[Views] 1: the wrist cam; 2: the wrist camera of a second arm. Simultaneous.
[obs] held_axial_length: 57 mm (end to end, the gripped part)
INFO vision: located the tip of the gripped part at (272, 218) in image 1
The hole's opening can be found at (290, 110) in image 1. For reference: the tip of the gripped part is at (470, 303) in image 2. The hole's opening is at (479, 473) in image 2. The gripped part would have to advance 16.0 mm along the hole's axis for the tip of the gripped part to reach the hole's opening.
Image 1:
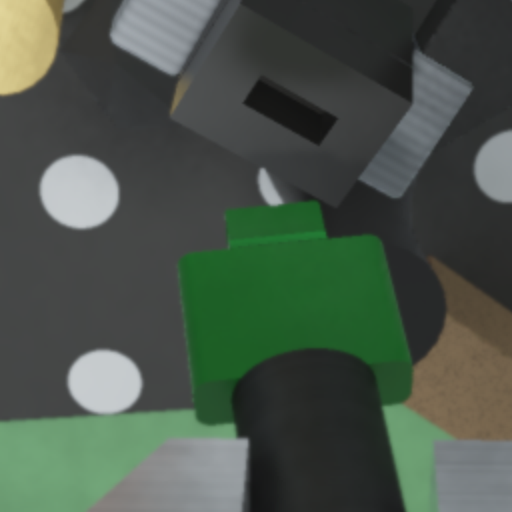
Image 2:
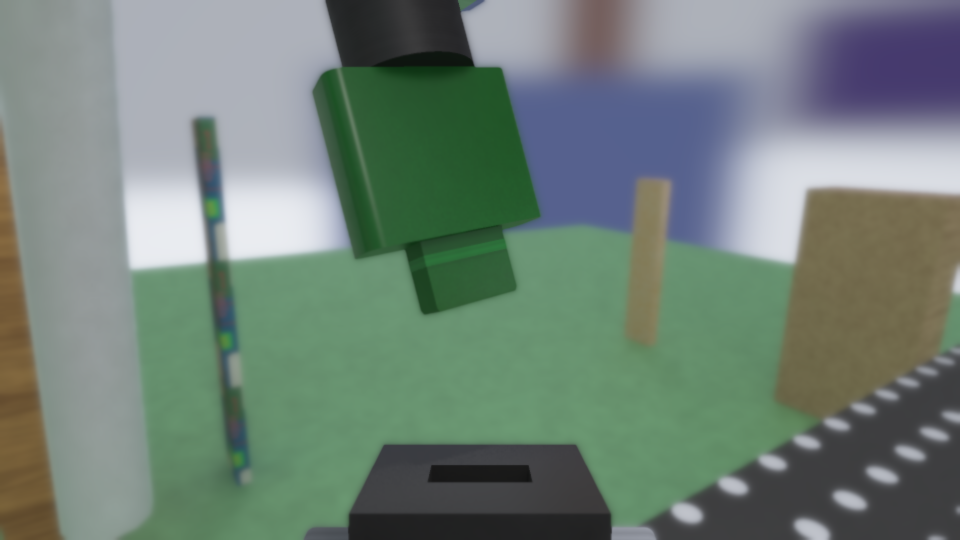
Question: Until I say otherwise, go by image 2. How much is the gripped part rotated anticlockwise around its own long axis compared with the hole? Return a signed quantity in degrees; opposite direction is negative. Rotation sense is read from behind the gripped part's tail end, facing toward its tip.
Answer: +31.6
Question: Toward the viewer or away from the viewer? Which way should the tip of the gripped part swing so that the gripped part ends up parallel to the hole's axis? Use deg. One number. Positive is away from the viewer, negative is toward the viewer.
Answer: +3.1
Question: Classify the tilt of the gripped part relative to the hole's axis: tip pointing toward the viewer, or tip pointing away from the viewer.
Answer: Toward
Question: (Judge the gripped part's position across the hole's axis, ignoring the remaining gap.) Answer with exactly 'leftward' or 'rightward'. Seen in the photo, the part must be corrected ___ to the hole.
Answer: rightward
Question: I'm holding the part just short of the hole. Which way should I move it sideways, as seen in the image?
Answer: Right.
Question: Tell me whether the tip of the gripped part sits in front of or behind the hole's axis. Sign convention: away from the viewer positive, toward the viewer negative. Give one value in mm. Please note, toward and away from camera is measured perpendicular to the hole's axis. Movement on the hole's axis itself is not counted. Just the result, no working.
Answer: +3.4
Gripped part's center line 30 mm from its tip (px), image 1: (315, 450)
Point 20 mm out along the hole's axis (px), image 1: (278, 212)
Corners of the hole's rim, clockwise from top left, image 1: (261, 74), (338, 118), (319, 146), (242, 103)
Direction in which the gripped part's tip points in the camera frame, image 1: [-0.16, -0.76, 0.64]
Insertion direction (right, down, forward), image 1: [0.03, -0.64, 0.77]
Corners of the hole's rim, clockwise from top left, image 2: (431, 464), (528, 464), (532, 482), (427, 482)
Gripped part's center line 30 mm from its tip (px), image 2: (396, 18)
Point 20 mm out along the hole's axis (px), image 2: (479, 263)
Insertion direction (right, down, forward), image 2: [0.00, 1.00, 0.03]
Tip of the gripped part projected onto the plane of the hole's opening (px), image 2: (470, 459)
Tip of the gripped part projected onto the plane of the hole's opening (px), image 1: (282, 138)
